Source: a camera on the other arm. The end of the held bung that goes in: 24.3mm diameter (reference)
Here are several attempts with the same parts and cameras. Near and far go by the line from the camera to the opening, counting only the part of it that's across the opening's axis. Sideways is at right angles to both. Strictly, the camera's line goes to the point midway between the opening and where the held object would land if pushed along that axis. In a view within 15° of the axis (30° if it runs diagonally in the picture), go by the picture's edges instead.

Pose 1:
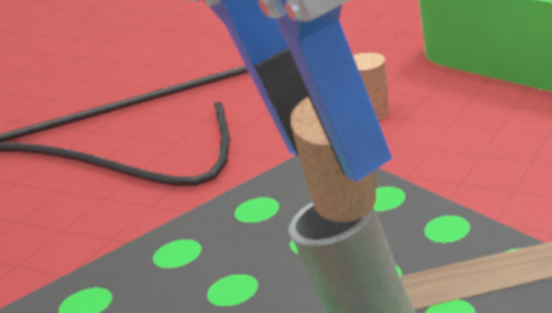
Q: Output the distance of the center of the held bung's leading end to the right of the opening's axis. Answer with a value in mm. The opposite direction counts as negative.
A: 6.7
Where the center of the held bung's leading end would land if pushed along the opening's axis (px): (348, 206)

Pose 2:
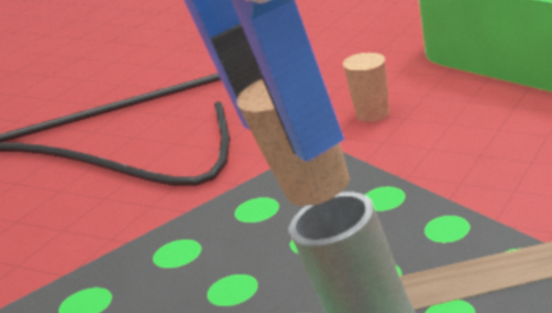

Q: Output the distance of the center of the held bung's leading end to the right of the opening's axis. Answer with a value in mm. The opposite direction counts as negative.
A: 0.0
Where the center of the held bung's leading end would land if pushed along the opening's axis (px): (330, 217)

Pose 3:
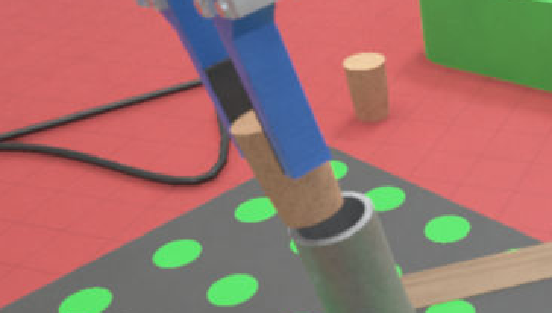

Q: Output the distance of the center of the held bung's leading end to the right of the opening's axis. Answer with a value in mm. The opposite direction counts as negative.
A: -4.5
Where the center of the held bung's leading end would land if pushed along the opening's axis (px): (316, 217)

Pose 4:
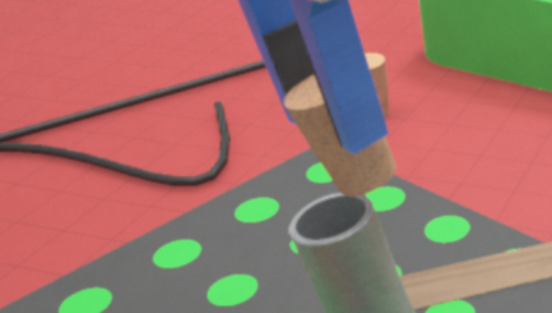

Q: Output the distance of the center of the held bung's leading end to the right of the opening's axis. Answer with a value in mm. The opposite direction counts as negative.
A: 16.4
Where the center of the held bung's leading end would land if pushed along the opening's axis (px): (372, 190)
